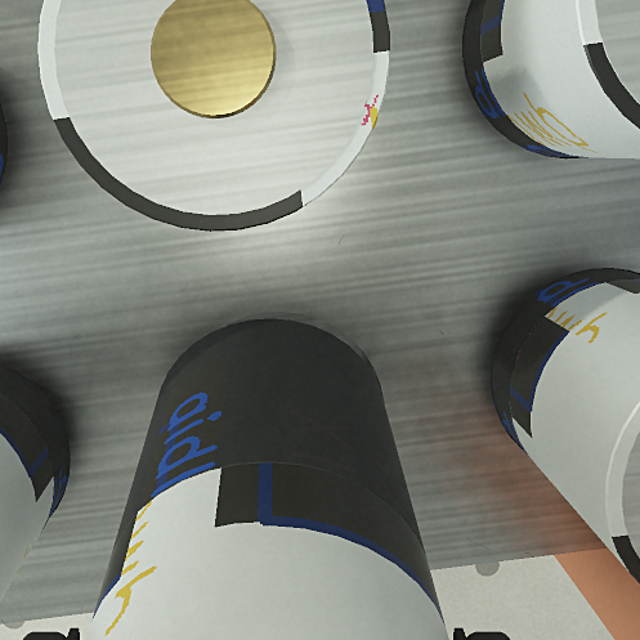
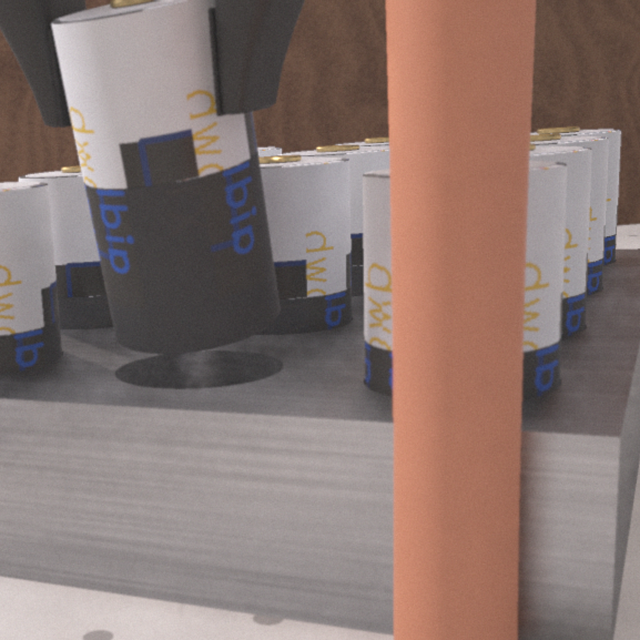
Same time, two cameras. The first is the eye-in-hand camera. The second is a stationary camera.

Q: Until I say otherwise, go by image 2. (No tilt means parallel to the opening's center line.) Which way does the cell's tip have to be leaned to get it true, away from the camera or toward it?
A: Toward

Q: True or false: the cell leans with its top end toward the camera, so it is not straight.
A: True

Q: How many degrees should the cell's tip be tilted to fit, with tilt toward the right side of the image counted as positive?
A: -6.4°

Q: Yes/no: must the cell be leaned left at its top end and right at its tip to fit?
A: no

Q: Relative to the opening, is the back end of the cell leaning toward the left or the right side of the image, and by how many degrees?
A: Toward the left side, 6.4 degrees

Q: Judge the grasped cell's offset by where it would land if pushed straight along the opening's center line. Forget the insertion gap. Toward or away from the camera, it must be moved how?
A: Toward the camera

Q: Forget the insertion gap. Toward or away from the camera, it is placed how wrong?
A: Too far away from the camera
